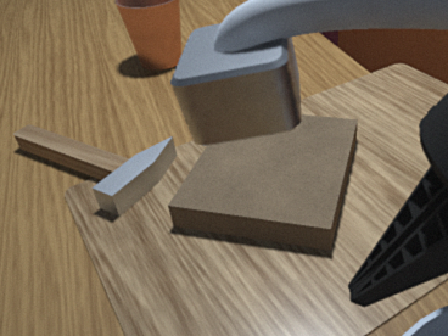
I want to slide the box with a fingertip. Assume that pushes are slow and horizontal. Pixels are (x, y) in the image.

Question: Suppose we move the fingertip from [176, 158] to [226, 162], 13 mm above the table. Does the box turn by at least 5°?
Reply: No.
